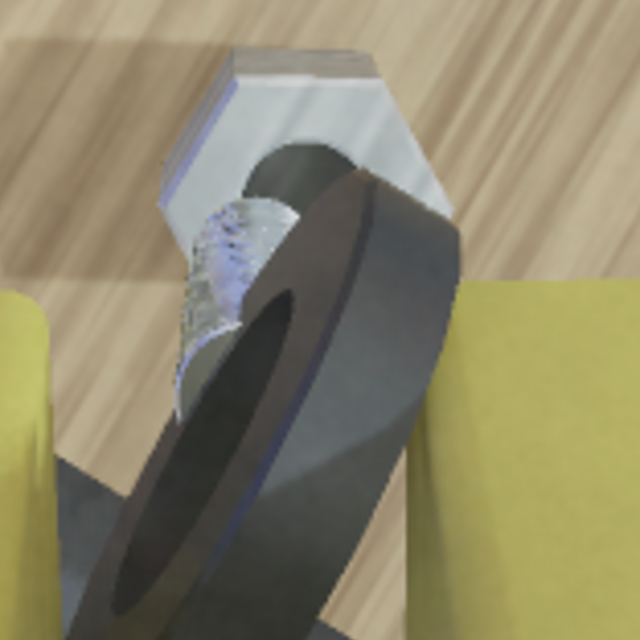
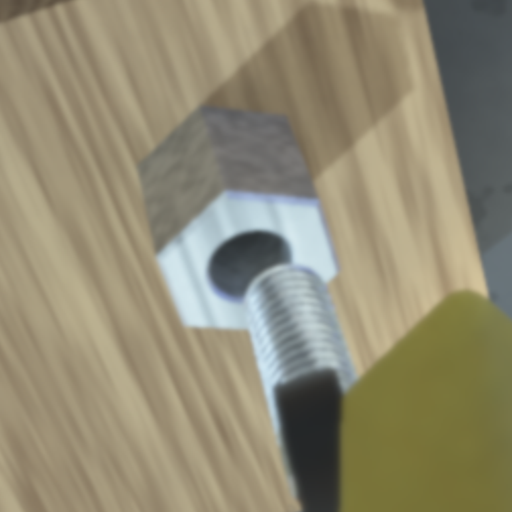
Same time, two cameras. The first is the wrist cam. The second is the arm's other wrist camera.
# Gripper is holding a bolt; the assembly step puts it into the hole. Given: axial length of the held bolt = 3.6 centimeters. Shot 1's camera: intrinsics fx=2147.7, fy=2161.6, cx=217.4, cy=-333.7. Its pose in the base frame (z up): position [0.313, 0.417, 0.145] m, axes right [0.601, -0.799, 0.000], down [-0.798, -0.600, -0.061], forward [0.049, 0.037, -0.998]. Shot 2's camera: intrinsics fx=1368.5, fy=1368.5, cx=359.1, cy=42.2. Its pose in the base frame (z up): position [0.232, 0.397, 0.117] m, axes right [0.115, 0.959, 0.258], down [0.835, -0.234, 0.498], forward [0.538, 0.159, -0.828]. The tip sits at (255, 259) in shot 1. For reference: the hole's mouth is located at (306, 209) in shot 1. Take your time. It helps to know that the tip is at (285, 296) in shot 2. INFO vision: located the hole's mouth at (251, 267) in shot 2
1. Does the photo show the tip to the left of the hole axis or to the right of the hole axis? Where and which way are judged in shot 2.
Right

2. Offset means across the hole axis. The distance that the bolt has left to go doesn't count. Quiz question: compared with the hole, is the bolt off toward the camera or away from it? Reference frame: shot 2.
Toward it

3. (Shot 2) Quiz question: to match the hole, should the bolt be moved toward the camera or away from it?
Away from it

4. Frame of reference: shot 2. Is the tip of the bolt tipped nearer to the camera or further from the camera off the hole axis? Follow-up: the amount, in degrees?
Further, 5°

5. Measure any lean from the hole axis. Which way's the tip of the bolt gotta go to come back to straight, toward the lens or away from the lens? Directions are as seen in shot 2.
Toward

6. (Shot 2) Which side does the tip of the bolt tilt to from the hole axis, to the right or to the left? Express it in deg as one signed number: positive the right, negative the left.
1

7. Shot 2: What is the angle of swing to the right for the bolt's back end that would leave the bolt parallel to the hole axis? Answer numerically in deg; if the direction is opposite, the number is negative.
1
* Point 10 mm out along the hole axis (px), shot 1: (315, 252)
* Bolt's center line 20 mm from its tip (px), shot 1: (250, 421)
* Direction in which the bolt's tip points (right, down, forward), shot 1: [0.03, -0.02, 1.00]
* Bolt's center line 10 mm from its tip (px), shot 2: (313, 390)
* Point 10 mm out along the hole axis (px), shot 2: (280, 359)
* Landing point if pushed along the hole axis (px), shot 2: (266, 238)
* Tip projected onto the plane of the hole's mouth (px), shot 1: (253, 230)
